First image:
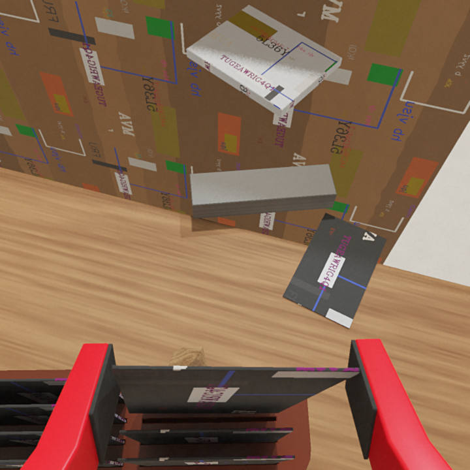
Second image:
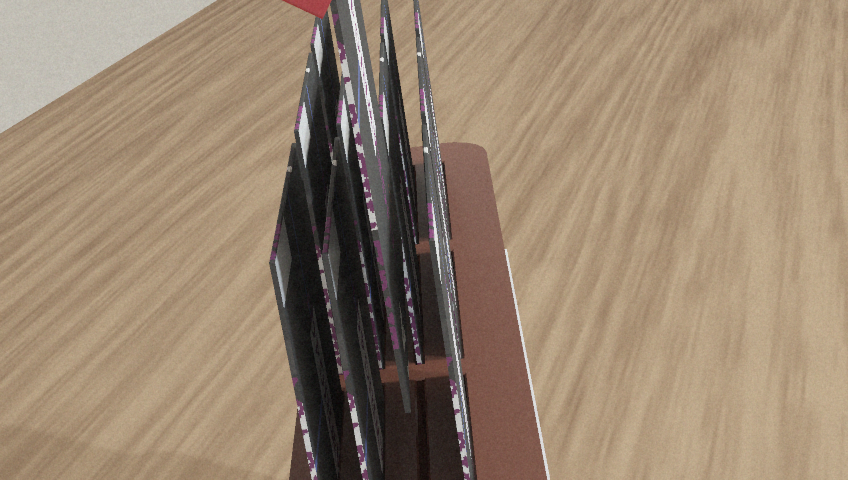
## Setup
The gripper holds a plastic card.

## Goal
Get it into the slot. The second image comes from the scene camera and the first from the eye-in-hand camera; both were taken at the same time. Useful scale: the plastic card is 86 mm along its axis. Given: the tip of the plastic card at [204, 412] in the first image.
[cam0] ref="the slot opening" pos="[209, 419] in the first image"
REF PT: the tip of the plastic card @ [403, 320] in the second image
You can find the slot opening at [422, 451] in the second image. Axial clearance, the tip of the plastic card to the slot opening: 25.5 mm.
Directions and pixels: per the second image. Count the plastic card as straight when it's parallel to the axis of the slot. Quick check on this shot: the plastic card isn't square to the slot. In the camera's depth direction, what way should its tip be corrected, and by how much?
Toward the camera, 6.4°
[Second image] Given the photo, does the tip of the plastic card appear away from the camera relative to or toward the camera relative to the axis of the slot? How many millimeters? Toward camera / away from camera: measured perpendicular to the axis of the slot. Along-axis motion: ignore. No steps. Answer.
Away, 1 mm
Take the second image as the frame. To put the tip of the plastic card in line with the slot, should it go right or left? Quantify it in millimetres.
0 mm
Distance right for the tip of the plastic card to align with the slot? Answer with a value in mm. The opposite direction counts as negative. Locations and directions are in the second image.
0
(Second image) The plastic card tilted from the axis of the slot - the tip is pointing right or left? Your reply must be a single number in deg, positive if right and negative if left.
0.8
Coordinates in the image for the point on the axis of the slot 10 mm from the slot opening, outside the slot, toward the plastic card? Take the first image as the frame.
[209, 417]
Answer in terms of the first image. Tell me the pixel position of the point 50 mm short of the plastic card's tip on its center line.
[221, 392]
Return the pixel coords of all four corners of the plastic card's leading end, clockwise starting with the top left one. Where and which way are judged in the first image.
[133, 410], [273, 410], [273, 413], [133, 413]
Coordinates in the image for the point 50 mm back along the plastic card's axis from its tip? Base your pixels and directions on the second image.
[355, 52]
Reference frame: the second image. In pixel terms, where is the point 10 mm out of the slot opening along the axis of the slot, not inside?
[415, 402]
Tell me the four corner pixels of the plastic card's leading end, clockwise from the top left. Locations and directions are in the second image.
[397, 248], [402, 247], [410, 408], [405, 408]
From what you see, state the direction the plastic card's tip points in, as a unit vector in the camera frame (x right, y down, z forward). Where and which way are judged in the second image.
[0.14, 0.86, 0.48]
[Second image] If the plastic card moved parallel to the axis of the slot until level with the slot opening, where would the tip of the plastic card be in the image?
[424, 447]
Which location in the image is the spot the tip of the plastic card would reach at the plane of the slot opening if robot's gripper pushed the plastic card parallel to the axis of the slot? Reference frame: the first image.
[206, 419]
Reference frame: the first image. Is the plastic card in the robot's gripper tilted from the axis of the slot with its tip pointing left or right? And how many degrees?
Left, 6.4 deg
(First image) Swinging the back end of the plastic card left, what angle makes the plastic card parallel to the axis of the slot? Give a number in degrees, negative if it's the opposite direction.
6.4
